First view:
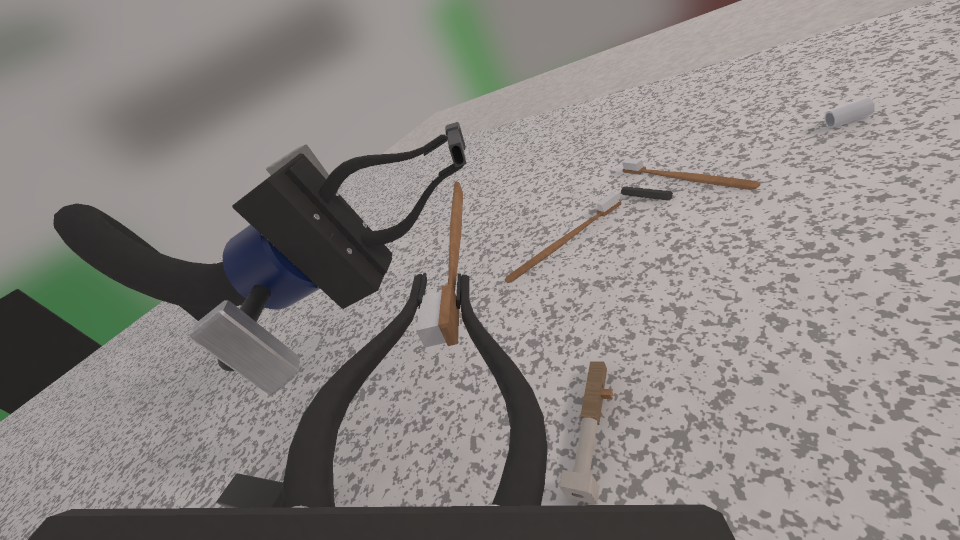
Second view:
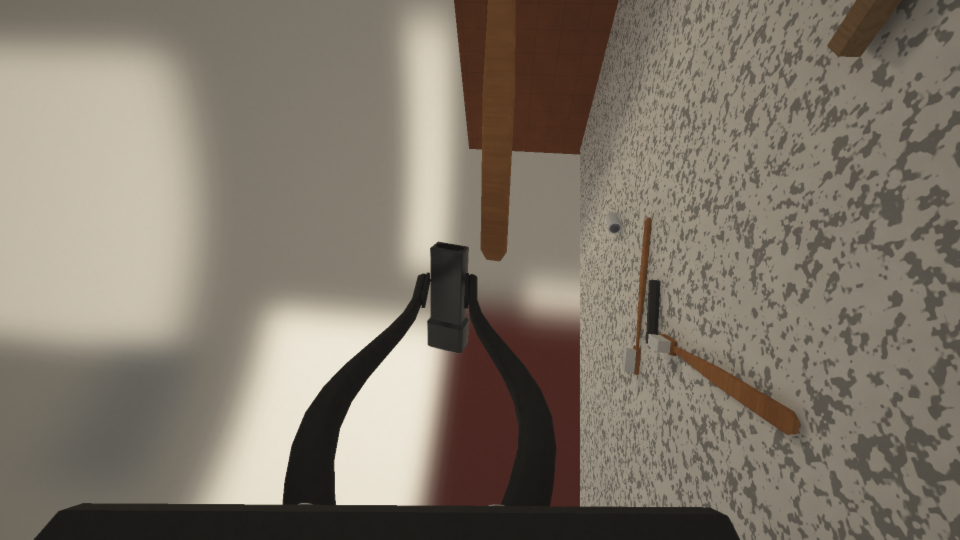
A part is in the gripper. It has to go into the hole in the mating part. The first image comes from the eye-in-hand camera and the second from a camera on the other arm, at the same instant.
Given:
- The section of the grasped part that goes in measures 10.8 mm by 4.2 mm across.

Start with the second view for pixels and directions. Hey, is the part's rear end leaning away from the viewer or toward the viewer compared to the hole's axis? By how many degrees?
Toward, 3 degrees
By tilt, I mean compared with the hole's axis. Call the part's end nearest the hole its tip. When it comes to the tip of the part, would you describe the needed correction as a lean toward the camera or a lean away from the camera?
Toward
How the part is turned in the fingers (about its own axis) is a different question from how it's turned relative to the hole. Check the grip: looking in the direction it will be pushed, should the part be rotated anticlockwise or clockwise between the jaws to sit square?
It should be rotated clockwise between the jaws.
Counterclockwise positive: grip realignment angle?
-17°
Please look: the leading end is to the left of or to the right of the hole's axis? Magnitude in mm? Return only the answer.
Right, 19 mm
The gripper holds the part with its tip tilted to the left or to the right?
The tip is tilted to the right.
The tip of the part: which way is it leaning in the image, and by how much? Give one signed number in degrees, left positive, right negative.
-2°
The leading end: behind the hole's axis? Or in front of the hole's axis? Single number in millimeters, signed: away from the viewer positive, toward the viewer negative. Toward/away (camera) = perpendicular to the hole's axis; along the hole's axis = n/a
-12
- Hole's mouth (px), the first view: (457, 155)
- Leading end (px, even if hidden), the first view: (458, 186)
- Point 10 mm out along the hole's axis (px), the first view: (458, 159)
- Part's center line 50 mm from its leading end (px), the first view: (456, 218)
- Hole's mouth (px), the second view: (449, 246)
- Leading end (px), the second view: (493, 259)
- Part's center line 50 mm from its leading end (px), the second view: (497, 129)
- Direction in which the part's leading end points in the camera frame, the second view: [-0.01, 0.88, 0.47]
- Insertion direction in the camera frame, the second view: [-0.05, 0.90, 0.42]
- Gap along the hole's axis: 0 mm
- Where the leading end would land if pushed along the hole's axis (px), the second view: (493, 259)
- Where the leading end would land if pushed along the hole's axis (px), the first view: (458, 186)
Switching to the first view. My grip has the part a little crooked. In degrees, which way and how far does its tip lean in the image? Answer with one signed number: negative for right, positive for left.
-4°
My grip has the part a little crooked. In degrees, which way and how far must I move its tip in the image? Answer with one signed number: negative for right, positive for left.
4°
